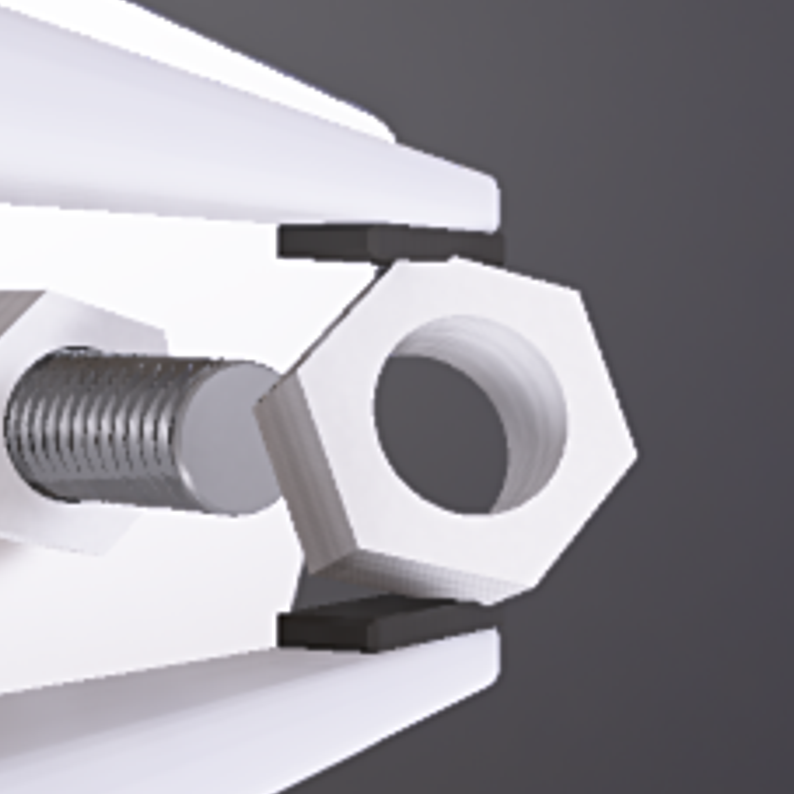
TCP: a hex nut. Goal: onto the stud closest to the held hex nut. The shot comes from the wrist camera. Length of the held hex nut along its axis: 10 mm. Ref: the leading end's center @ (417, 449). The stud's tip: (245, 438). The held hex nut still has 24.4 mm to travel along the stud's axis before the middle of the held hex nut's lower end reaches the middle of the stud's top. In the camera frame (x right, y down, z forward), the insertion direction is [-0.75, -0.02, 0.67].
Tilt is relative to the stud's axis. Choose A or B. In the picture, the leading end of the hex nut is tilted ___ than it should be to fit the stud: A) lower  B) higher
A
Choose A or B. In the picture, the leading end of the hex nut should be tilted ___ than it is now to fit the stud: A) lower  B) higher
B
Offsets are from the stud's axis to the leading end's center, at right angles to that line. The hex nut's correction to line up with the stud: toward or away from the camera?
Away
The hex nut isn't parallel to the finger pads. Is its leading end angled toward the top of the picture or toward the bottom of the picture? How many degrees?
14° down
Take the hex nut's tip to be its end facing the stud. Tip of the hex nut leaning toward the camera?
No
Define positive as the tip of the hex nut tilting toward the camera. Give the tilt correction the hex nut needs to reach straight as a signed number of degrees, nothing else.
21
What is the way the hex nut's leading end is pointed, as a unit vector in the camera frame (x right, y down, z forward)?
[-0.47, 0.24, 0.85]
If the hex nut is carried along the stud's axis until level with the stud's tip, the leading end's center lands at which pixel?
(201, 432)
